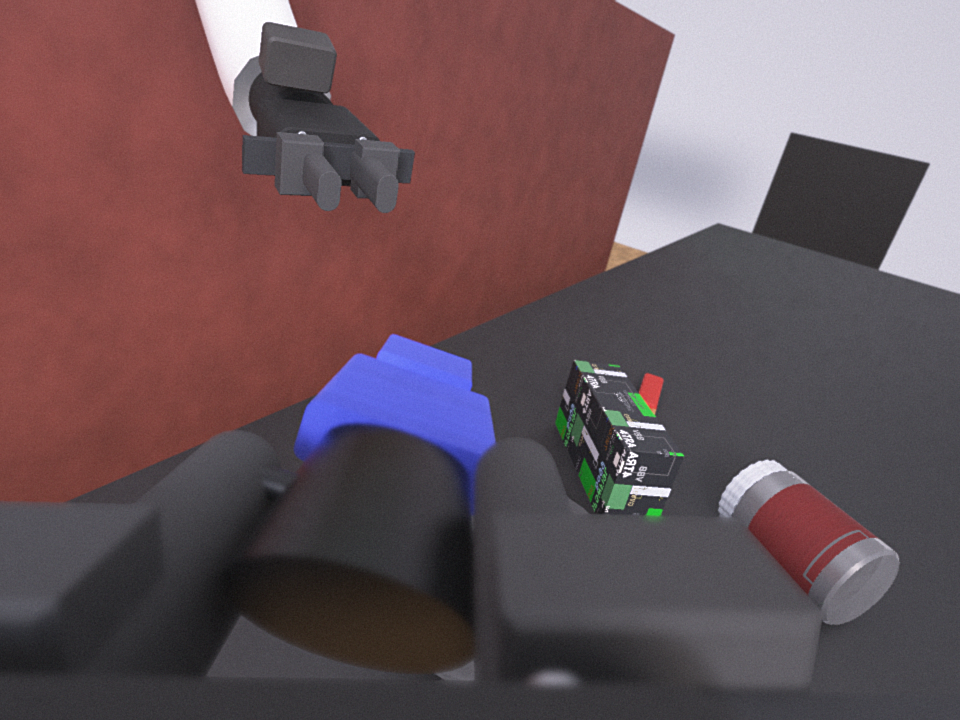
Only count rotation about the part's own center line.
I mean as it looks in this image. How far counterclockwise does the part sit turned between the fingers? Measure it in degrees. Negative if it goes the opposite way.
-17.9
